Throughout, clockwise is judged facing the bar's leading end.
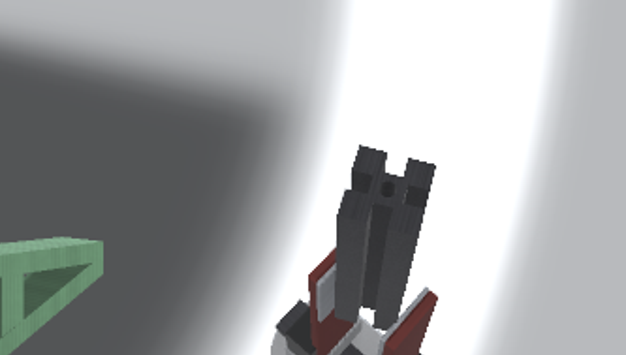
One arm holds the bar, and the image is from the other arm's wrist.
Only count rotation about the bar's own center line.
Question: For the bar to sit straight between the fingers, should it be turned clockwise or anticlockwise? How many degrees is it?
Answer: Clockwise, 26°
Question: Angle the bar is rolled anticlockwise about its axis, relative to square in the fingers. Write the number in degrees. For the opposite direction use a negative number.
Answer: 26
